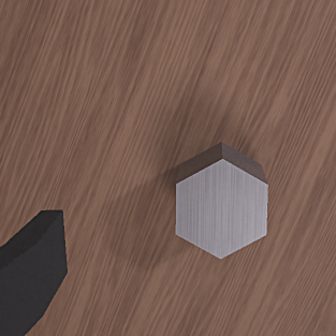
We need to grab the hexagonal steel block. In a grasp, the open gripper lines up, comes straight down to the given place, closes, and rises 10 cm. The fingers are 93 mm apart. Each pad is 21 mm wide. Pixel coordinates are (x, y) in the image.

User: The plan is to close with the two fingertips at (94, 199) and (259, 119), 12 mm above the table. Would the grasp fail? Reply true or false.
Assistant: true
